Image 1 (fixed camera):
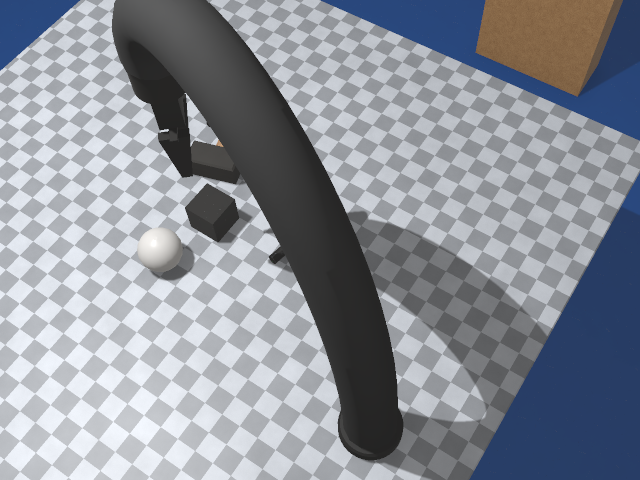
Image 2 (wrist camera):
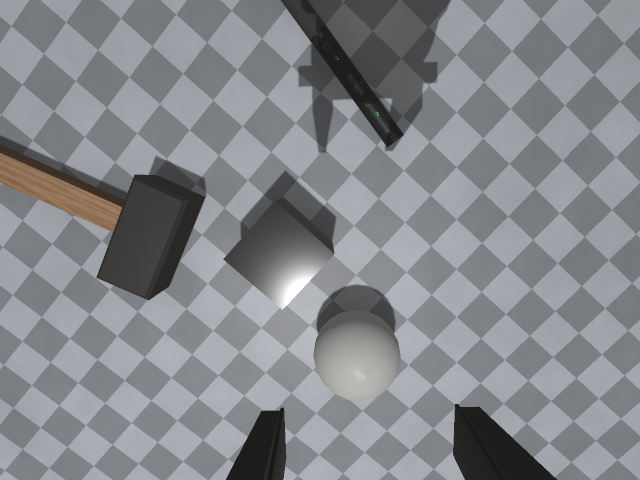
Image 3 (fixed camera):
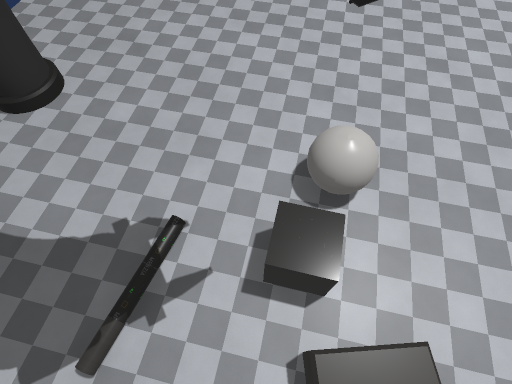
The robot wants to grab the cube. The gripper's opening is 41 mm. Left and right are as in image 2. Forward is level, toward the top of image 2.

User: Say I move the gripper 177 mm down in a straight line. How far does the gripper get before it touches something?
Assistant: About 167 mm
